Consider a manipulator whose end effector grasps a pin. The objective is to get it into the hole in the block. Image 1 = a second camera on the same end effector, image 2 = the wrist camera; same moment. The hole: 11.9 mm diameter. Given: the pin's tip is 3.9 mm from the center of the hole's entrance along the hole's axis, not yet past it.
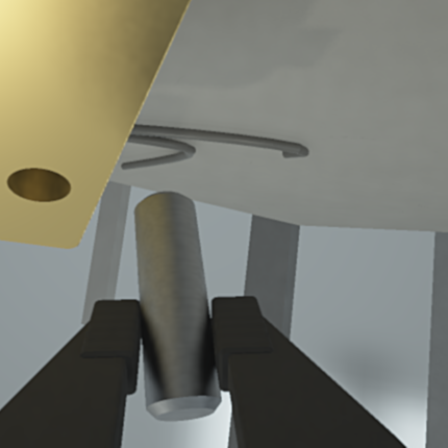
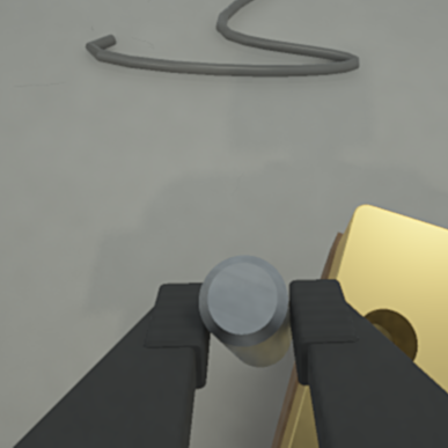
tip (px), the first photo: [164, 203]
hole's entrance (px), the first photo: [39, 185]
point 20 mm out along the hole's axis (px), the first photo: [24, 286]
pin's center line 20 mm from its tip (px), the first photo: [174, 307]
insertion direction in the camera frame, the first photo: [-0.03, -0.82, 0.58]
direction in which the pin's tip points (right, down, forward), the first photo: [-0.10, -0.81, 0.58]
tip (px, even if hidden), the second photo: [260, 334]
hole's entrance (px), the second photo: [386, 341]
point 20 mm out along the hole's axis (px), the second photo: [412, 325]
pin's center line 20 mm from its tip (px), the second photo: [252, 317]
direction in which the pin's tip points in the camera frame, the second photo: [0.08, 0.43, 0.90]
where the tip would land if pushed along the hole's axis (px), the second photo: [260, 337]
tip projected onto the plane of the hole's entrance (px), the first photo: [163, 186]
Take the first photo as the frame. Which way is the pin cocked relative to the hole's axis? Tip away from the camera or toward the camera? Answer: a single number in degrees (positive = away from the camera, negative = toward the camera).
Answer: 1
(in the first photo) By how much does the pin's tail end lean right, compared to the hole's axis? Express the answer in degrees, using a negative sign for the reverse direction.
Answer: 4
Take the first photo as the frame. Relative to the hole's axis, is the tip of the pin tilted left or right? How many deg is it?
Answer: left, 4°
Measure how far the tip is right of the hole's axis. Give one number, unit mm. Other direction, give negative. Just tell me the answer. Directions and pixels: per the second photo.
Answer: -23.5
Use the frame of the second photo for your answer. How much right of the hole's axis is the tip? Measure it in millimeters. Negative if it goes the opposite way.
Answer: -23.5
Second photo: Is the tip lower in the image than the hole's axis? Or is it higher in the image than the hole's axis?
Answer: higher
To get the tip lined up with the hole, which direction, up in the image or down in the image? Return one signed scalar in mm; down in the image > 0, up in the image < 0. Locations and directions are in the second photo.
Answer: 0.7
